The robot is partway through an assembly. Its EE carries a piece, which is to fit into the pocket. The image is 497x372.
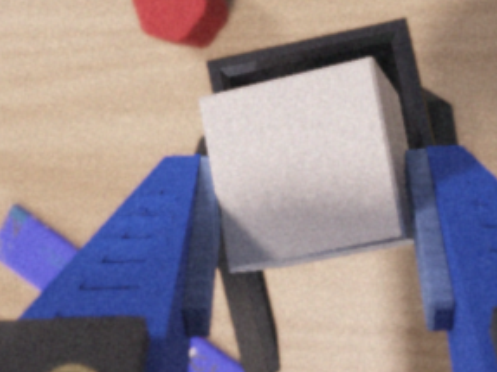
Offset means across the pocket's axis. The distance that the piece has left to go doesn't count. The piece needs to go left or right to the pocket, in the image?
Left
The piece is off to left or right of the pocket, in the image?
Right
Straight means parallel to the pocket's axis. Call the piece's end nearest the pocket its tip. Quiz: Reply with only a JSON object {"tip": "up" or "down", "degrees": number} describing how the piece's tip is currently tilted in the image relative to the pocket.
{"tip": "up", "degrees": 3}
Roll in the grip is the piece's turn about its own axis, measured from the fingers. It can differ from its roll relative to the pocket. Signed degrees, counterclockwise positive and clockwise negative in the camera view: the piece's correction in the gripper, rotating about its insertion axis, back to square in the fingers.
-9°
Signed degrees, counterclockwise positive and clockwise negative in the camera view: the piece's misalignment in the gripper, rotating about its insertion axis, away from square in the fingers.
9°
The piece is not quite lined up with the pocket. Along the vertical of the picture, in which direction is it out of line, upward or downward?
Downward
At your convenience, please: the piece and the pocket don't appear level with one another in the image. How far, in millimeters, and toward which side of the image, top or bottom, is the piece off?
Toward the bottom, 6.3 mm
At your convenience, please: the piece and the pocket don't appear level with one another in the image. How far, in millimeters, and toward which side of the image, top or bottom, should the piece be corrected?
Toward the top, 6.3 mm
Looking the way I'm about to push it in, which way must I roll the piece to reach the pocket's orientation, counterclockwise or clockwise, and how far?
Counterclockwise, 2°.
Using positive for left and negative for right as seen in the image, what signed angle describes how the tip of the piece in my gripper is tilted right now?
-12°
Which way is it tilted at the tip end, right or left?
right
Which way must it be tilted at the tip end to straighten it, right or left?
left
